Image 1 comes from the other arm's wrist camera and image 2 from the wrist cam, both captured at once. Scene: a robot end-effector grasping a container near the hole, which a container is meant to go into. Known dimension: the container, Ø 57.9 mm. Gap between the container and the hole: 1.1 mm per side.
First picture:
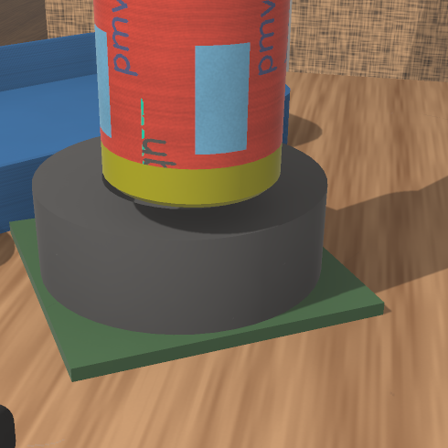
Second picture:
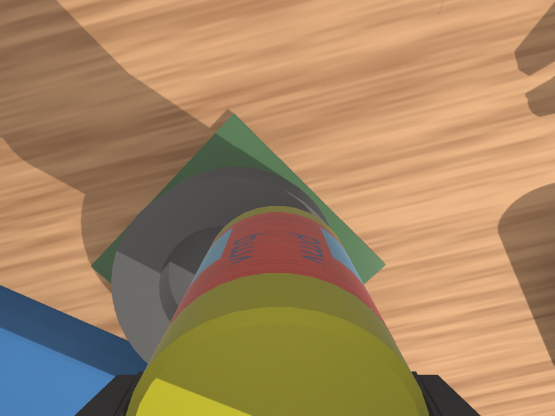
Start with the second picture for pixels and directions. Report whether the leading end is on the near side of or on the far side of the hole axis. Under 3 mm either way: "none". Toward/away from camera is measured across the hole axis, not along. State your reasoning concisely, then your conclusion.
The second picture: leading end at x=276, y=274, hole at x=227, y=291
The first picture: leading end at x=192, y=173, hole at x=186, y=174
Let g be the gap along the axis, d the offset away from the second picture's camera, and s the offset to the right in the second picture
s ≈ 19.5 mm
In the second picture it looks -11.8 mm out along the axis: 0.44 g + 0.89 d - 0.11 s = -11.8
In the first picture it looks 0.4 mm out along the axis: 0.93 g + 0.22 d - 0.31 s = 0.4
Solving: g = 10.8 mm, d = -16.2 mm
=> near side

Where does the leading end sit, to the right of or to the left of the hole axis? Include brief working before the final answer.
Leading end at x=276, y=274, hole at x=227, y=291
Gap along the axis ≈ 10.7 mm
Pushed straight in, it lands at x=276, y=264
Its miss has a component of 44.6 px right
Scale that way ≈ 2.29 px/mm
Offset = 44.6 / 2.29 = 19.5 mm
=> right
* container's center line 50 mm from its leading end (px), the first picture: x=192, y=18
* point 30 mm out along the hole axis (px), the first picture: x=185, y=93
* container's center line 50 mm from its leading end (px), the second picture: x=277, y=342
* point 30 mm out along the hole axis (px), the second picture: x=216, y=327
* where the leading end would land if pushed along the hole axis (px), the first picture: x=192, y=203
